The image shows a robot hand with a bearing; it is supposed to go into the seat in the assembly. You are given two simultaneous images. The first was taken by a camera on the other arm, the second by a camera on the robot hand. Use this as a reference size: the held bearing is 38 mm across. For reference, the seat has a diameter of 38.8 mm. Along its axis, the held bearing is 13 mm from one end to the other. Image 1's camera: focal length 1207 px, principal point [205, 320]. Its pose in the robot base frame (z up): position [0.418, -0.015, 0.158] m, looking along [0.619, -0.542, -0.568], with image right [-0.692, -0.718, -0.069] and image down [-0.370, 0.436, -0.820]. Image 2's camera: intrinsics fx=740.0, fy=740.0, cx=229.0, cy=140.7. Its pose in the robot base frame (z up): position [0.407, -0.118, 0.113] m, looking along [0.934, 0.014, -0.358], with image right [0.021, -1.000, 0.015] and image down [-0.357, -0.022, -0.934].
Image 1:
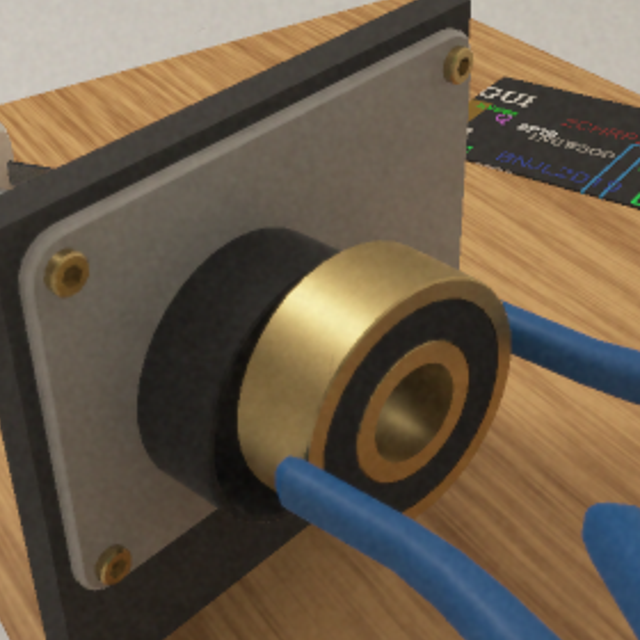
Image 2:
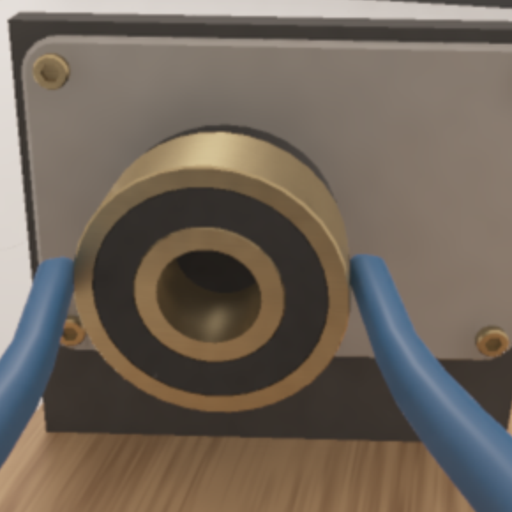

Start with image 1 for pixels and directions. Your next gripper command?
Tilt the bearing's back end 3 degrees toward the top of the picture and 5 degrees to the far side, pivoting on its leading end. Move the bearing 5.4 mm toward the bottom of the picture and 5.7 mm to the far side. Then guide it straight in.
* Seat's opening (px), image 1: [310, 395]
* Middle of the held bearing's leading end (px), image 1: [345, 370]
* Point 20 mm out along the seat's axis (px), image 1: [421, 456]
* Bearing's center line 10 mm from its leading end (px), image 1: [397, 402]
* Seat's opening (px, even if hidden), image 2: [222, 273]
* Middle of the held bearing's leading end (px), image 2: [221, 251]
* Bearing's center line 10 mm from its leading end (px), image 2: [211, 285]
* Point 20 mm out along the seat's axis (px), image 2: [218, 349]
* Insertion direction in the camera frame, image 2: [0.02, -0.36, 0.93]
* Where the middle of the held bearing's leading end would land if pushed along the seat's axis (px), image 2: [222, 230]
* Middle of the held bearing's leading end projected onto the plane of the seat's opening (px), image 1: [309, 351]

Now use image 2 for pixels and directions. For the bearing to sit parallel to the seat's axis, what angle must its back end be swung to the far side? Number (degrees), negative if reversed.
1

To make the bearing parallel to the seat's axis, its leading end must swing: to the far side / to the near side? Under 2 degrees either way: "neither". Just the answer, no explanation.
neither
